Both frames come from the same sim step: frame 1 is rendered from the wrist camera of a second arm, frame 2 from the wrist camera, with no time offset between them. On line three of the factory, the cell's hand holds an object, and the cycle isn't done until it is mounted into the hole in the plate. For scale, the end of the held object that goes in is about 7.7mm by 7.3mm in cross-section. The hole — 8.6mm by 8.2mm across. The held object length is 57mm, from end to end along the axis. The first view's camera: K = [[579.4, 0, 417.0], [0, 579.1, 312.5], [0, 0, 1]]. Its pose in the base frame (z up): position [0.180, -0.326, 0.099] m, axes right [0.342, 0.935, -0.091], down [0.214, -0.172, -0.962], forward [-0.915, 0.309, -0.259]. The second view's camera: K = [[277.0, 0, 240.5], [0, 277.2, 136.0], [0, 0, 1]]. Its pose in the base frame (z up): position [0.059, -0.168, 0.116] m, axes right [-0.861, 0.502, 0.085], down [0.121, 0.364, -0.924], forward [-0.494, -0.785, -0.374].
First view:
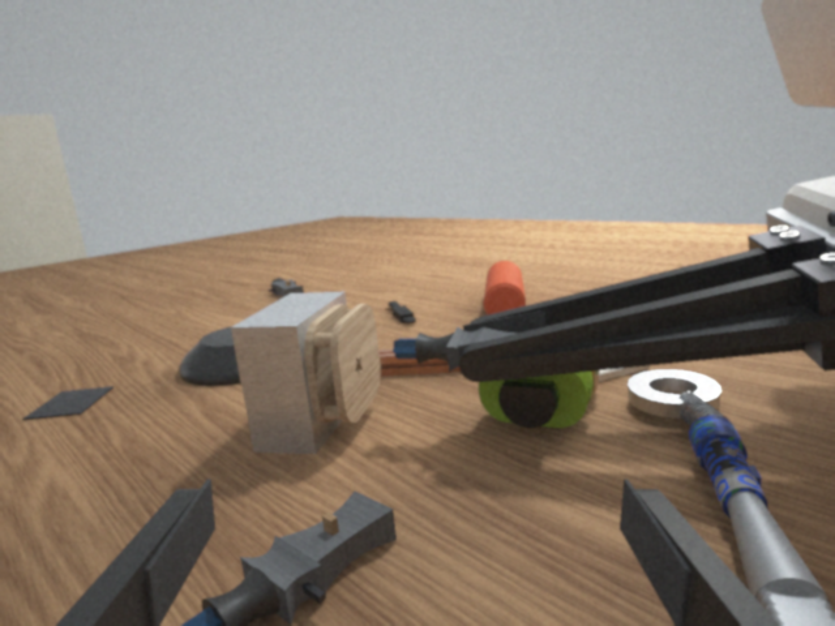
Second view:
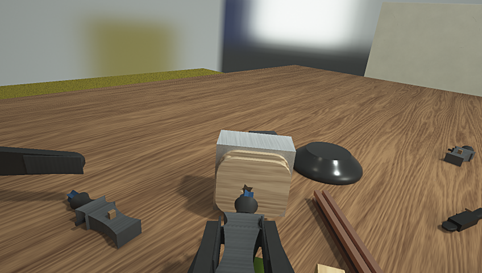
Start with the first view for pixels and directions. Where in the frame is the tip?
(395, 348)
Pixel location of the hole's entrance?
(358, 366)
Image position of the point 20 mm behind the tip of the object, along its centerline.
(448, 348)
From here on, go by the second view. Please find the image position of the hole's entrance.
(246, 190)
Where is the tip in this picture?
(247, 194)
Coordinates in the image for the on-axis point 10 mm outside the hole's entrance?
(245, 200)
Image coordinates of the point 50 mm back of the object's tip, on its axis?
(236, 271)
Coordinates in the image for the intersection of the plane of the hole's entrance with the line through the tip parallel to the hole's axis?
(248, 180)
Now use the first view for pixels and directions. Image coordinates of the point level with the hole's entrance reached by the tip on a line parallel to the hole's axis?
(357, 348)
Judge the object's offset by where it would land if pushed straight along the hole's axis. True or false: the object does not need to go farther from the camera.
False
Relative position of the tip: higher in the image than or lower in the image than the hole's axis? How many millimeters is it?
higher, 6.6 mm
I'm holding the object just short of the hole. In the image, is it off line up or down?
up
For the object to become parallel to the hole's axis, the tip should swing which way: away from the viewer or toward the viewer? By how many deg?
toward, 3°
